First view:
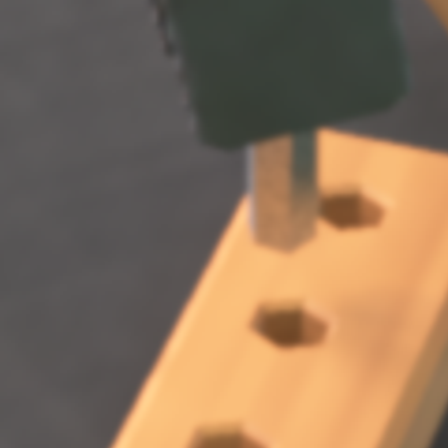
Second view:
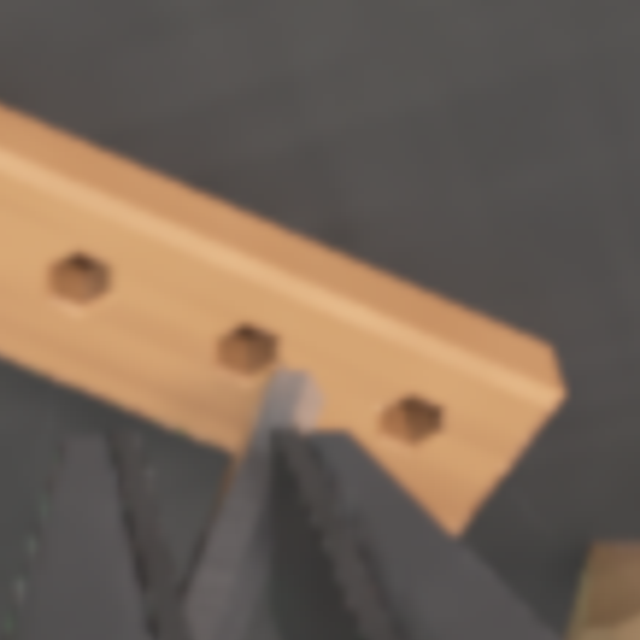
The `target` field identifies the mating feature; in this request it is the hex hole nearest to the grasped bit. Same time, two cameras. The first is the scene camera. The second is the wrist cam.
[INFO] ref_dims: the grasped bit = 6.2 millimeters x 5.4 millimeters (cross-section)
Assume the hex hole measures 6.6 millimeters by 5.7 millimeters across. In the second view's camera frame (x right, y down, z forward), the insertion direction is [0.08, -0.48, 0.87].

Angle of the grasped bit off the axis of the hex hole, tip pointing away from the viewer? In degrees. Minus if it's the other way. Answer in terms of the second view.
7
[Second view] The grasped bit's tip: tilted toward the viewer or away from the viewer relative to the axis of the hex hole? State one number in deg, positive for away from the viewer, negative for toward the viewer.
7
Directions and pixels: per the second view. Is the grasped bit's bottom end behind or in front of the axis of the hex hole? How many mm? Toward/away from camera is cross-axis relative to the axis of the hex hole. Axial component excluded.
0.1 mm in front
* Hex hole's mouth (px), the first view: (293, 323)
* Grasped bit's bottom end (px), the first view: (282, 229)
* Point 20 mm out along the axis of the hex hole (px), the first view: (307, 123)
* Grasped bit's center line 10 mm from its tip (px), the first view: (283, 150)
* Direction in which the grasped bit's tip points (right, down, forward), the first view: [0.01, 0.66, 0.75]
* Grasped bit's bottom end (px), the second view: (293, 391)
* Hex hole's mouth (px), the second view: (247, 355)
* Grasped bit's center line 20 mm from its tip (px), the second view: (250, 505)
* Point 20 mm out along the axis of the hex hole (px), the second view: (257, 483)
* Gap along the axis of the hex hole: 6.7 mm
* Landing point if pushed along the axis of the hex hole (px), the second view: (289, 351)
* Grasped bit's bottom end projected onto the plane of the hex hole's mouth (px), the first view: (278, 295)
